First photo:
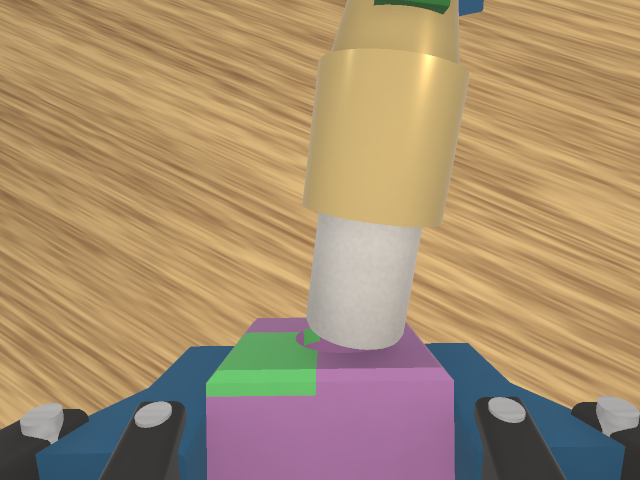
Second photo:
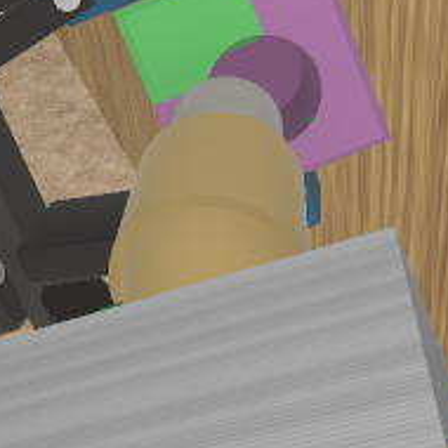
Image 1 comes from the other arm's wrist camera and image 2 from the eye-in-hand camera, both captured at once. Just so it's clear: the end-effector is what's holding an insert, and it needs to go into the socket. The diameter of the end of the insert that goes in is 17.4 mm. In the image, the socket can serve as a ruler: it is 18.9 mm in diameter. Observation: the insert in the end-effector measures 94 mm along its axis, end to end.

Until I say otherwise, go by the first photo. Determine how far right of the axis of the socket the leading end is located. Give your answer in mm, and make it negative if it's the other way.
2.1

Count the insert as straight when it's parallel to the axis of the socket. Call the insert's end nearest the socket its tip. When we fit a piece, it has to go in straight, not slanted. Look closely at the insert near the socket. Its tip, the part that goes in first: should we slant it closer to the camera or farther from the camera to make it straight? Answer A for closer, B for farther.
A

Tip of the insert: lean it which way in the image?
Right

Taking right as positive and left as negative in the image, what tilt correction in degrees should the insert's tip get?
8°

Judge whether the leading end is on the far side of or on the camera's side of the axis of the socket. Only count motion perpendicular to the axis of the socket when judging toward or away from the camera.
Camera's side

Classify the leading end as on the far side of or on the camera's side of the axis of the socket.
Camera's side
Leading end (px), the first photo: [354, 325]
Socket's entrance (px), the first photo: [342, 336]
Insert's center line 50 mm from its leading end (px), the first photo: [399, 23]
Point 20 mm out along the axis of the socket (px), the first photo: [341, 236]
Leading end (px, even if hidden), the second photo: [227, 124]
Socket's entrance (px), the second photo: [264, 92]
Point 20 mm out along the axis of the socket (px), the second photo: [279, 120]
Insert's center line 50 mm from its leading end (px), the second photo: [203, 322]
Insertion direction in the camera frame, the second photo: [0.01, -0.20, 0.98]
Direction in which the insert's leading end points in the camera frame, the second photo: [0.12, -0.39, 0.91]
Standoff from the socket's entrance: 4.3 mm
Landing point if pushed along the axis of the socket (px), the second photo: [225, 118]
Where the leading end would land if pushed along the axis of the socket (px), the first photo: [354, 349]

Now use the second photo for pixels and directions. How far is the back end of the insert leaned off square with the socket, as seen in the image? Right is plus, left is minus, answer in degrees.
-7°

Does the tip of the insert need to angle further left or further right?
Further left
